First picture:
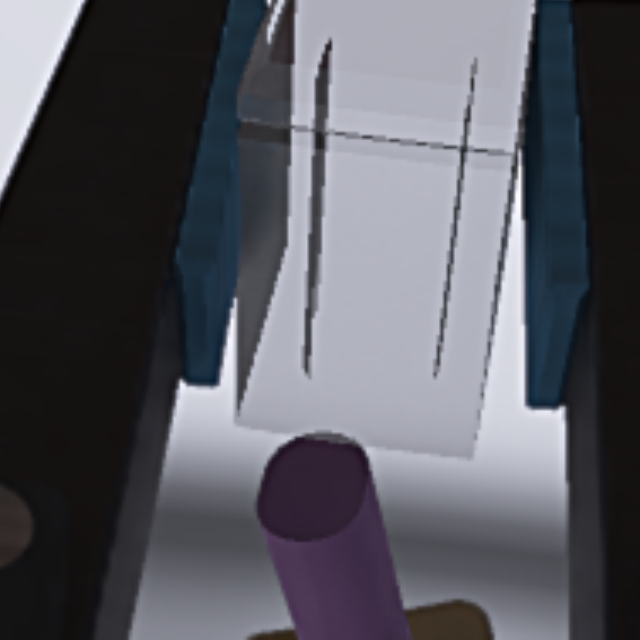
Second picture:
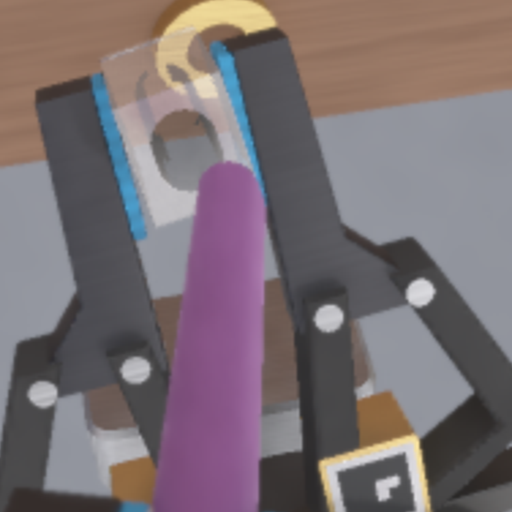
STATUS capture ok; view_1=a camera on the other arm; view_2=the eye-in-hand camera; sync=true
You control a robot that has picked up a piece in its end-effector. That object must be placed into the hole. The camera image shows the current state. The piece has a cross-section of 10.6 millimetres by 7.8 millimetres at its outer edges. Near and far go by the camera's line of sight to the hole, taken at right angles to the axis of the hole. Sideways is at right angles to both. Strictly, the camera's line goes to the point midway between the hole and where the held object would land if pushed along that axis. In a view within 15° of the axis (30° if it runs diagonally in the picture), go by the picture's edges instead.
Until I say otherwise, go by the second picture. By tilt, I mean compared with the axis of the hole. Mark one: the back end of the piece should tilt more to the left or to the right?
right
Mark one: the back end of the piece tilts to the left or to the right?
left
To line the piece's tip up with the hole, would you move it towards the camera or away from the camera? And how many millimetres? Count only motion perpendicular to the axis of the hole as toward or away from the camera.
Towards, 3.9 mm
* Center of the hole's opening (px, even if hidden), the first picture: (374, 345)
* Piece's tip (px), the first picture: (312, 485)
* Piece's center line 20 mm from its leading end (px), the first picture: (352, 627)
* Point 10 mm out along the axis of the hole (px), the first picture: (365, 434)
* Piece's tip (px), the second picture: (231, 198)
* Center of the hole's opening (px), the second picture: (187, 150)
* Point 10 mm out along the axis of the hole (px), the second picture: (197, 175)
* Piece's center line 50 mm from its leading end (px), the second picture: (213, 418)
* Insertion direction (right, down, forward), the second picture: [-0.09, -0.36, 0.93]
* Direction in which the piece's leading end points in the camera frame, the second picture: [0.10, -0.41, 0.90]
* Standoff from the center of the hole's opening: 12.4 mm
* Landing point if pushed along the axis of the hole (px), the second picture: (217, 166)
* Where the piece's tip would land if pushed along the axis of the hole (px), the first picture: (319, 377)
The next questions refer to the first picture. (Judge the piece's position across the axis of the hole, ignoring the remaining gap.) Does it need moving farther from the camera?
Yes.
